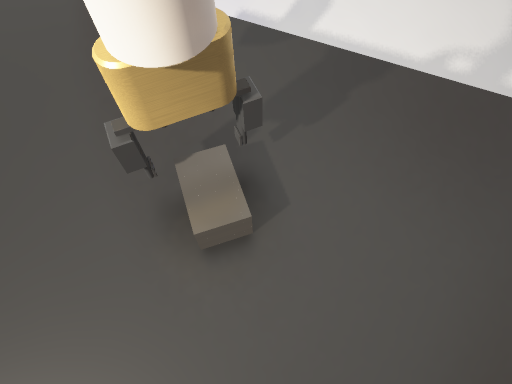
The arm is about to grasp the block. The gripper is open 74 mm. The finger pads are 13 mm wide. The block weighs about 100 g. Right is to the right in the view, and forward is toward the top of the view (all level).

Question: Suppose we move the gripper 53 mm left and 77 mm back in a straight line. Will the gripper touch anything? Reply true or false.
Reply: true
